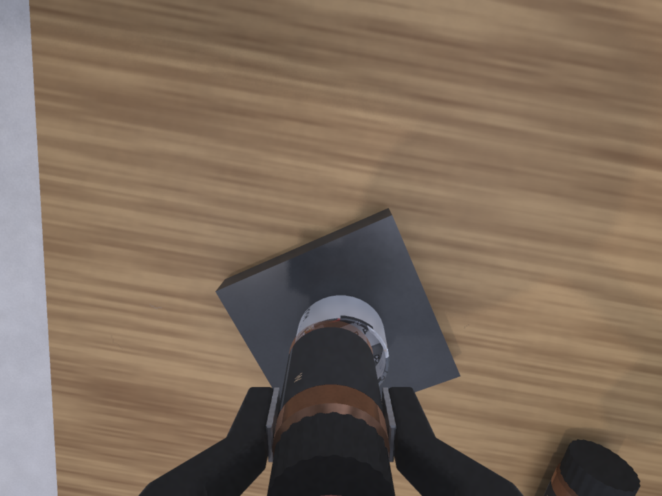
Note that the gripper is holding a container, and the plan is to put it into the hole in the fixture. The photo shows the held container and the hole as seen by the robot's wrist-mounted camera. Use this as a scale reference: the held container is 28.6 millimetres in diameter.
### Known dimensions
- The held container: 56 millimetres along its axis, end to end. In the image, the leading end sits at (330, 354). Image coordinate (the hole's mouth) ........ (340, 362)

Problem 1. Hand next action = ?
Tilt the container's tail end 2 deg left, pivoting on its leading end. Move the container 0.0034 m right and 0.0056 m to the far side. Then guide it straight in.

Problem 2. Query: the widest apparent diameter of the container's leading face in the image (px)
71 px

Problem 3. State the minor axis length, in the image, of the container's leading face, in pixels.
61 px

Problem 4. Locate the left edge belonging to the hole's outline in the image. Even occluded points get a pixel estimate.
(294, 360)

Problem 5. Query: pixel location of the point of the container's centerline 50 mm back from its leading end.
(330, 481)

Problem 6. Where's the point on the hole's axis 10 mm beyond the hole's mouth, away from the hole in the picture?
(339, 380)

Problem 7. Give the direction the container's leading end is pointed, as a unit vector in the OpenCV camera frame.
[0.00, -0.30, 0.95]

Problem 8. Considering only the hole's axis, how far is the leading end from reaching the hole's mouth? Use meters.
0.0036 m

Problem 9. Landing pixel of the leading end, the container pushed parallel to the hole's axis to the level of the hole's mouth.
(331, 348)
